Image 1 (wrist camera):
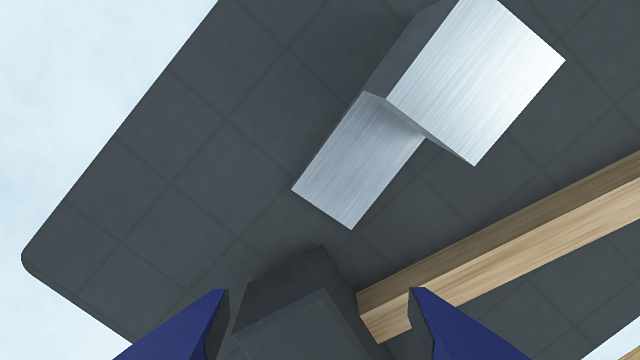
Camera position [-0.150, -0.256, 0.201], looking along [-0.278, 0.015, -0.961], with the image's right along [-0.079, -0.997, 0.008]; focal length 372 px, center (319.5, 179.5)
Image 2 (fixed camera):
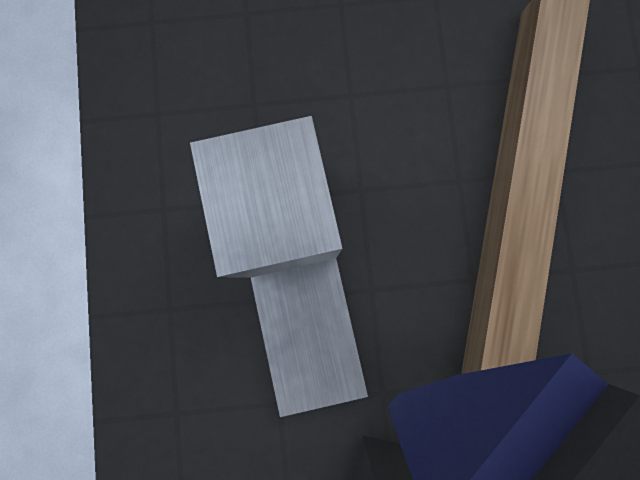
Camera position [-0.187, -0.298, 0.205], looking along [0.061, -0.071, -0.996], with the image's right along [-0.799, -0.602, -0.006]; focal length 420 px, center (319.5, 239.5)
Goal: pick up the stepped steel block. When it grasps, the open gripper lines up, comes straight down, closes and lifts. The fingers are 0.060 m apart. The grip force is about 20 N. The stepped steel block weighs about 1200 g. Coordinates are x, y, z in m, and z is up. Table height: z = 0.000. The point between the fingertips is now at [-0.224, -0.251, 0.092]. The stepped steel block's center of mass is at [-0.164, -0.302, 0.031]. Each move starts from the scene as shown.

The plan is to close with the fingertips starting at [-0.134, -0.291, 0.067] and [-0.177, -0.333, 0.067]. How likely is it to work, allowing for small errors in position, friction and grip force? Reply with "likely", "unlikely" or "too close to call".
too close to call

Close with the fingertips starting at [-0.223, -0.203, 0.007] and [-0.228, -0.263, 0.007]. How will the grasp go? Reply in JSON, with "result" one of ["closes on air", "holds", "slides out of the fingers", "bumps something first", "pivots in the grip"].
{"result": "bumps something first"}

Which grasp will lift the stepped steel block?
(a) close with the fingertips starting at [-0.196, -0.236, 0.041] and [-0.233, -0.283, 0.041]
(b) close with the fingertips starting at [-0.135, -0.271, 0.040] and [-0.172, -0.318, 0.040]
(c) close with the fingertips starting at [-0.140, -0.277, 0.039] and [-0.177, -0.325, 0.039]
(c)
